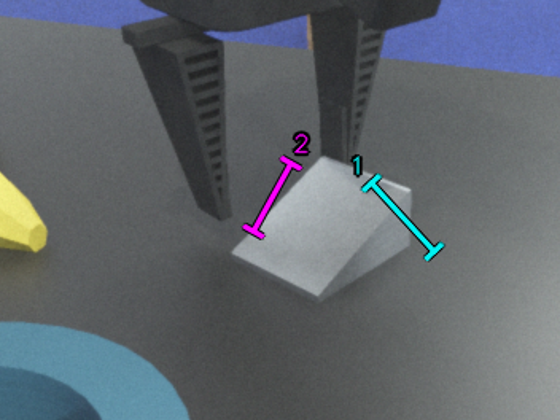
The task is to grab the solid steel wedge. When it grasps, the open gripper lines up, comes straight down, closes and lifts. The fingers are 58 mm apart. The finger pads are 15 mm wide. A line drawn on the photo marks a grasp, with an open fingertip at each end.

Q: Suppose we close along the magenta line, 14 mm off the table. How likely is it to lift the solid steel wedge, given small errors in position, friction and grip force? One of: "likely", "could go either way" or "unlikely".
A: unlikely
